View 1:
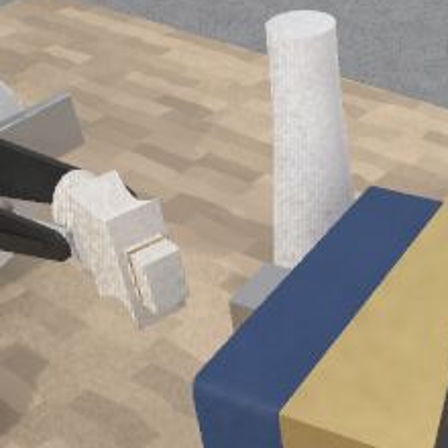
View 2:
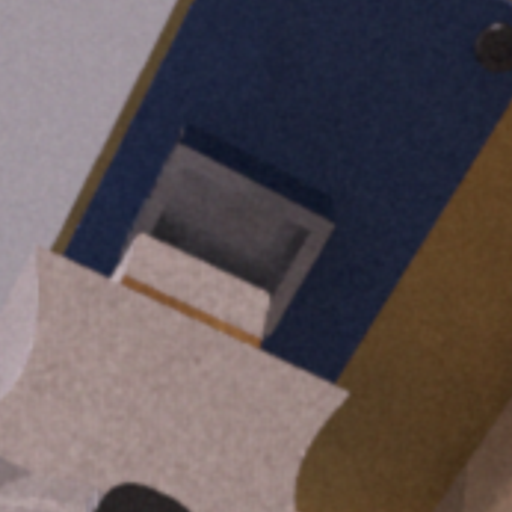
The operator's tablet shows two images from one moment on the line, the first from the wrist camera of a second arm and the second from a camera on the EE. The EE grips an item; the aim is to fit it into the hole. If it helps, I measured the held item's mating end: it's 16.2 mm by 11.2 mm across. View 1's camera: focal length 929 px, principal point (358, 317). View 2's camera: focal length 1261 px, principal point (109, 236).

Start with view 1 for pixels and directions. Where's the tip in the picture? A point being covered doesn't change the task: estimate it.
(167, 281)
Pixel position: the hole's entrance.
(252, 316)
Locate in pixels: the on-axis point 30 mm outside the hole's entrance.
(159, 288)
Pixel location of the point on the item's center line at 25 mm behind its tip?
(125, 248)
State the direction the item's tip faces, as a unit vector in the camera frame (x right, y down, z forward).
[0.62, 0.41, -0.66]
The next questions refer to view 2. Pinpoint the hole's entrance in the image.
(225, 241)
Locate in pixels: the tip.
(184, 291)
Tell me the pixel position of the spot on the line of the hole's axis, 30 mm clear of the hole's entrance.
(211, 325)
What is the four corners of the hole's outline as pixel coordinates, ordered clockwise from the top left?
(186, 166), (311, 231), (262, 314), (140, 251)
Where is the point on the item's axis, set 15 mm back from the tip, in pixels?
(156, 390)
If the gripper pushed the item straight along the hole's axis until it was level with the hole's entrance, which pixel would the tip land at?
(200, 223)
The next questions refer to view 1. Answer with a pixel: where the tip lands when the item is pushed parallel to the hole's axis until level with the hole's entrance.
(249, 306)
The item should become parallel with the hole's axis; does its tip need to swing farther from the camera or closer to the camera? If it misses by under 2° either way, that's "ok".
farther
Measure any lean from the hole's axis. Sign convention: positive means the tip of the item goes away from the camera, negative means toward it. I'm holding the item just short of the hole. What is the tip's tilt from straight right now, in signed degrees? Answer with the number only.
-21
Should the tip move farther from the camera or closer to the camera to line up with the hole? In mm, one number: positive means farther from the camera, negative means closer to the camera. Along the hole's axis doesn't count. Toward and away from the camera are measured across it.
3.2
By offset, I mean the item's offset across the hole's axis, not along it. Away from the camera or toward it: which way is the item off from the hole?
toward
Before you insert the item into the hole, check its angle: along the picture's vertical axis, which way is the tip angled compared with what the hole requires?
Down
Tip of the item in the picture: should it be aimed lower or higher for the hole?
higher
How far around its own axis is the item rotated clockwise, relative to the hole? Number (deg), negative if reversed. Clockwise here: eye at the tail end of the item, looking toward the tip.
1
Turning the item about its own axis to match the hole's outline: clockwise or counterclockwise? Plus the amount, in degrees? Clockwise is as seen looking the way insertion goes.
1° counterclockwise
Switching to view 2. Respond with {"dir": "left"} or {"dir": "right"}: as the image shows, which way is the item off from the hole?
{"dir": "left"}
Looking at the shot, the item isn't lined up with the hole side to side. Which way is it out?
Left
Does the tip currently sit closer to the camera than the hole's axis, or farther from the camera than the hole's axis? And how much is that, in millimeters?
1.8 mm closer
